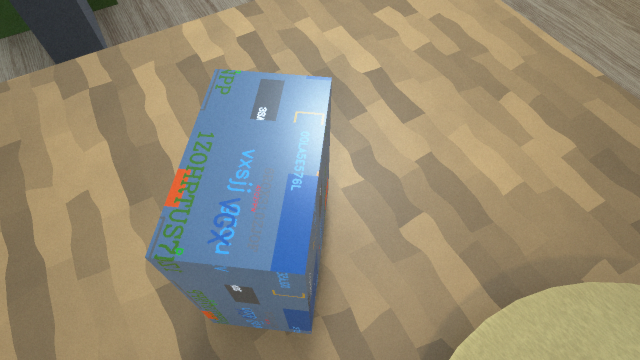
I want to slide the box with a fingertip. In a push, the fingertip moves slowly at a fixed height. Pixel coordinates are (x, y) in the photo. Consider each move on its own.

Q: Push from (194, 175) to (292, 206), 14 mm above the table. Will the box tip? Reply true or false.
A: false

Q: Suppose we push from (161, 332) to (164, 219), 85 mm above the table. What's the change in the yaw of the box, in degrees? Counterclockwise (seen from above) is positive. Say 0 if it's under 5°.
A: -21

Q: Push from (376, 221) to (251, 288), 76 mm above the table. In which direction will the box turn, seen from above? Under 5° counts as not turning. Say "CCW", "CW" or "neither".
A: CW
